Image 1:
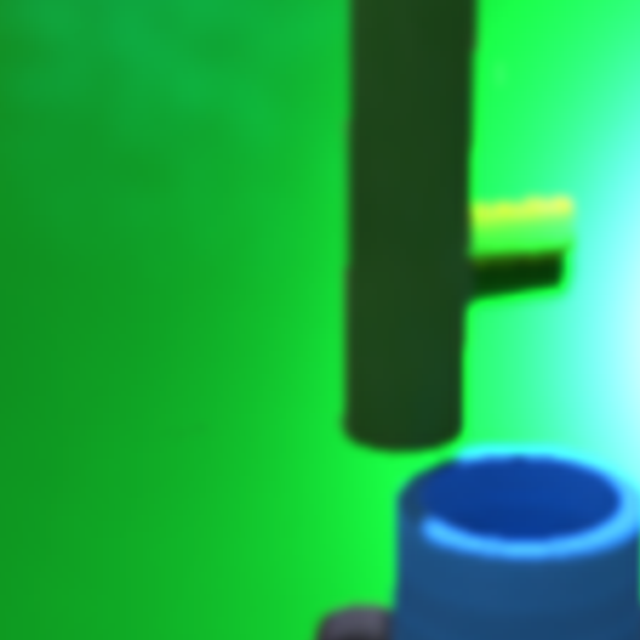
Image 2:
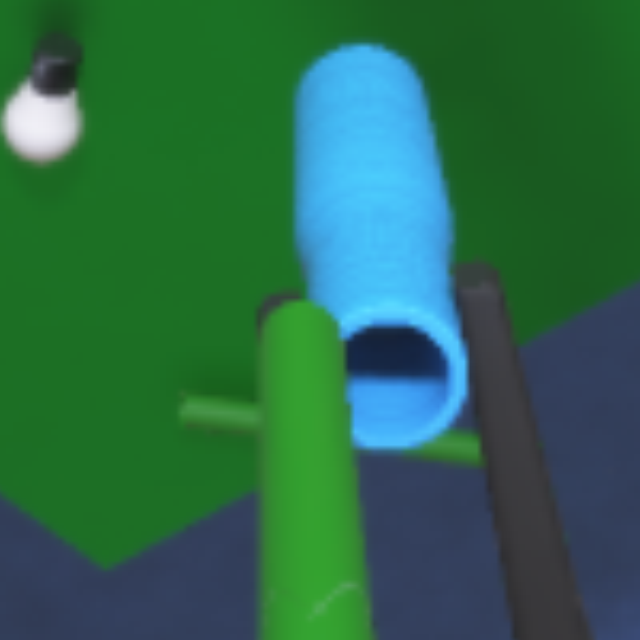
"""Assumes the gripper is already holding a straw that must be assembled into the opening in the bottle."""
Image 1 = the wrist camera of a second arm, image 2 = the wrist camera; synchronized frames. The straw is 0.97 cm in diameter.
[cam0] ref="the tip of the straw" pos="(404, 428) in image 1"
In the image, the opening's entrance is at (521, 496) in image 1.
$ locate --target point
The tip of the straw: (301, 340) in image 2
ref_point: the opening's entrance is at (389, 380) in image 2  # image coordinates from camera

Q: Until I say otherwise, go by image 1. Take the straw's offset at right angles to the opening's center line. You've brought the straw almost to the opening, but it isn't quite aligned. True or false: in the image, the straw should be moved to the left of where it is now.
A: False
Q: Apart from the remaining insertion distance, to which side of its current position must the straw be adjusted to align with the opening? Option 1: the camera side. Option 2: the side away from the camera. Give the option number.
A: 1
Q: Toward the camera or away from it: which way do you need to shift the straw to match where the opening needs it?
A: Toward
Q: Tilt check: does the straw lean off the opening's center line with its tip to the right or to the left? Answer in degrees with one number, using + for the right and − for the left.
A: -1
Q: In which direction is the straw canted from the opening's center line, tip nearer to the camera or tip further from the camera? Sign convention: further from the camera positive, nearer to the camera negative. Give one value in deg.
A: 1
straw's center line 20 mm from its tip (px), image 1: (410, 176)
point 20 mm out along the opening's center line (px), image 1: (526, 230)
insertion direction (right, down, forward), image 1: [-0.02, 0.99, 0.11]
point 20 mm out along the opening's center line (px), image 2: (397, 457)
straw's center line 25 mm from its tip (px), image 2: (306, 438)
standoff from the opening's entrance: 2 mm
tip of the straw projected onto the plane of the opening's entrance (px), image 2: (301, 333)
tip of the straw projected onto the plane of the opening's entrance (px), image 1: (404, 451)
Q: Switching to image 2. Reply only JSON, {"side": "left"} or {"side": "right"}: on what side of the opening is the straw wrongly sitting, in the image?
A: {"side": "left"}
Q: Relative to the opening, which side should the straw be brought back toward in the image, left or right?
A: Right
